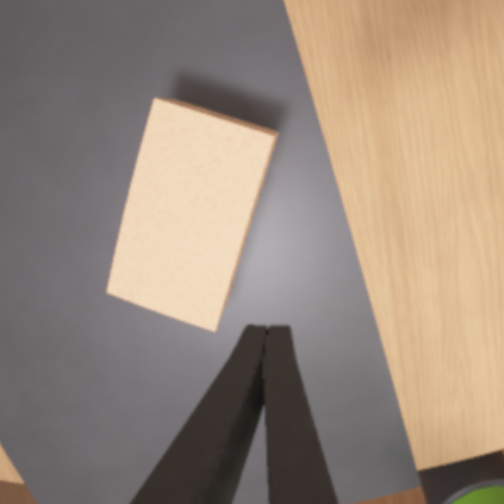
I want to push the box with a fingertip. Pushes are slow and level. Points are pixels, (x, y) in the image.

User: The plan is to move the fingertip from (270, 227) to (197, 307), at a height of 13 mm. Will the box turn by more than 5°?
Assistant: Yes
